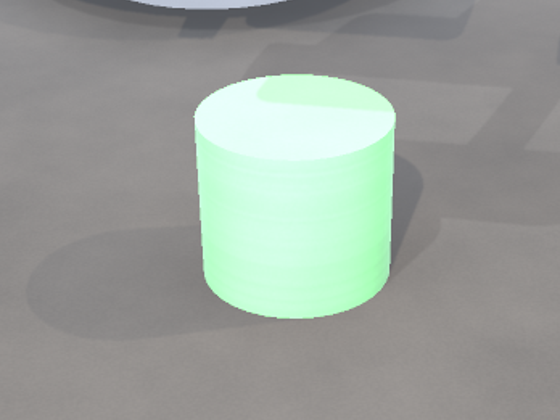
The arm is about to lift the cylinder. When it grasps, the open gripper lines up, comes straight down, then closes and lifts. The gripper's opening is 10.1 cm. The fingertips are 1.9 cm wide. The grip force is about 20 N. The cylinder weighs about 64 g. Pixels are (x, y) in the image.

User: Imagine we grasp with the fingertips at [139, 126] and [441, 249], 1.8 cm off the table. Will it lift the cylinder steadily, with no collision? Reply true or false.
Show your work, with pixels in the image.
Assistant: Way in: clear.
The fingers overlap it by 2.3 cm from their tips.
Width at the pads: 4.6 cm
Once gripped, the pads press on it head-on.
Weight: about 64 g
Center of mass: [295, 193], 0.5 cm horizontally from the middle of where it's gripped
The pads can hold that.
Answer: true
